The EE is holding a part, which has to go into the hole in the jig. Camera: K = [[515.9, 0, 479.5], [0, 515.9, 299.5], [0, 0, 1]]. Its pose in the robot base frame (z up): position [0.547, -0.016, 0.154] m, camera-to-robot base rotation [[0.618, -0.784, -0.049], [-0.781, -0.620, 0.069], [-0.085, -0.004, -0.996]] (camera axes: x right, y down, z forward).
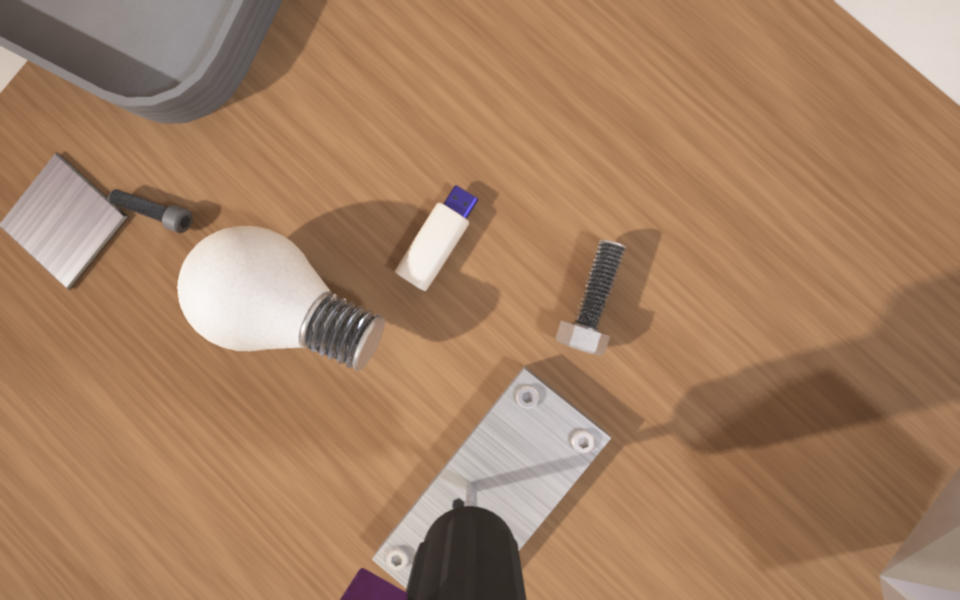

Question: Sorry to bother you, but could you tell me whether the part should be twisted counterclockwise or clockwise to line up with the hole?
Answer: Clockwise
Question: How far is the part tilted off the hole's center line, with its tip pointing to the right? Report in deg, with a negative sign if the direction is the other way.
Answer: -5
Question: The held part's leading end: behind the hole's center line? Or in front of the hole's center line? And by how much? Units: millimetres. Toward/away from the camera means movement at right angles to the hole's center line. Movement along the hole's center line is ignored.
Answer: 6.1 mm in front
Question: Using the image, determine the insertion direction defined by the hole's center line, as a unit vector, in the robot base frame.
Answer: [0.00, 0.00, -1.00]
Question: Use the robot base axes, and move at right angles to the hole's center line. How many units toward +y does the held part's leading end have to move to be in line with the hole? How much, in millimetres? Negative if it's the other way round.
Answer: -0.2
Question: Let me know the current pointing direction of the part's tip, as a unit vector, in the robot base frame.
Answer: [-0.05, 0.07, -1.00]
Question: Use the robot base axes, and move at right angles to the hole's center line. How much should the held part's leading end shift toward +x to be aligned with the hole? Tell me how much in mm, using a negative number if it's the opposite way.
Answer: -6.5
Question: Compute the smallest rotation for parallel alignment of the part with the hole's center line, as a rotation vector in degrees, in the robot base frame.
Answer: [-4, -3, 0]
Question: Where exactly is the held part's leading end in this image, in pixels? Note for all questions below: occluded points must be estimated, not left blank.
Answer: (471, 487)
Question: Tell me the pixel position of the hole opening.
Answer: (458, 505)
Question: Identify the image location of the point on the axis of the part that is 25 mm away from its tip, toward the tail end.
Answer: (470, 526)
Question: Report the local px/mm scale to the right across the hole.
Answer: 3.5
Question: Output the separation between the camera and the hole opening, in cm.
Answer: 15.8 cm
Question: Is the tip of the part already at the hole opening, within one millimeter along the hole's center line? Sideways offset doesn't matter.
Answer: Yes
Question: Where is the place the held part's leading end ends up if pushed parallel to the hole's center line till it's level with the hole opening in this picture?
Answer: (472, 487)
